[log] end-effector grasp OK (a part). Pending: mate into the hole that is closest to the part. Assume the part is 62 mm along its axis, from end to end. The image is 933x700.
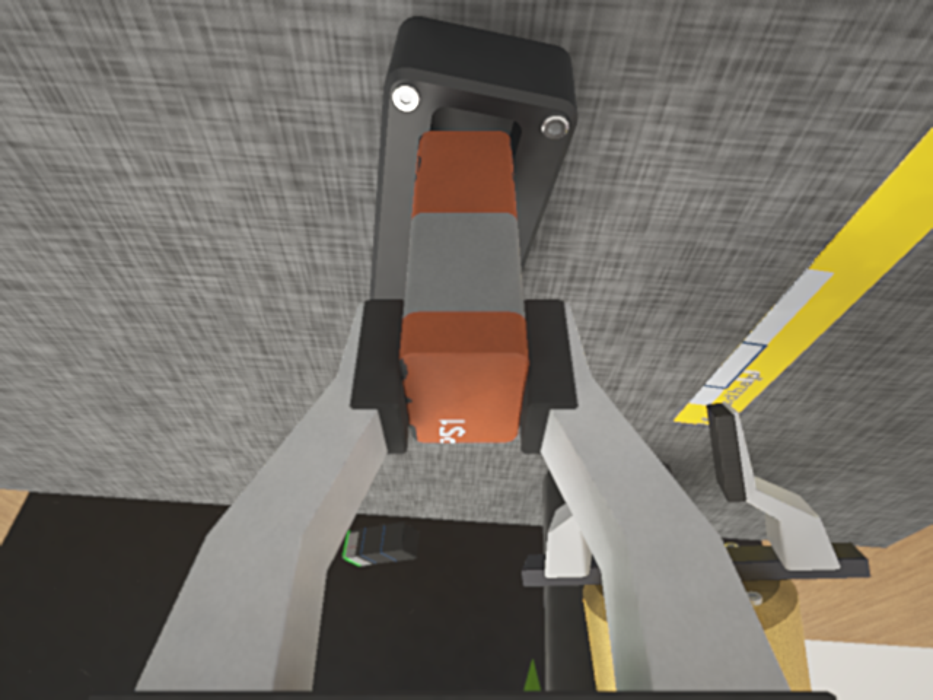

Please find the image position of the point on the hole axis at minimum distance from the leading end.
(465, 188)
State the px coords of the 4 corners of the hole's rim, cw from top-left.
(433, 104), (525, 122), (496, 221), (418, 207)
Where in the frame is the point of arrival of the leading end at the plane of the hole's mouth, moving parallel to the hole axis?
(466, 165)
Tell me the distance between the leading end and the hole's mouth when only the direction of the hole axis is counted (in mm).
8.2
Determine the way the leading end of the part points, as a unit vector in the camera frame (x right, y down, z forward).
[0.00, -0.80, 0.60]
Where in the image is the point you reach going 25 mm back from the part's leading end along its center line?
(464, 258)
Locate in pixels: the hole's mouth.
(467, 168)
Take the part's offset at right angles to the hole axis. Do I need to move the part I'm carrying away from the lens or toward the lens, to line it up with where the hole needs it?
I need to move it away from the lens.
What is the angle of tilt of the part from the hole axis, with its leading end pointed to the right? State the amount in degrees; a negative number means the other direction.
-3
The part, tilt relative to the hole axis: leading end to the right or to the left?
Left
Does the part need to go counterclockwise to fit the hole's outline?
No
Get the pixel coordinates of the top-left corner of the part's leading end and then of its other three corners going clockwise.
(419, 131), (509, 131), (503, 231), (426, 231)
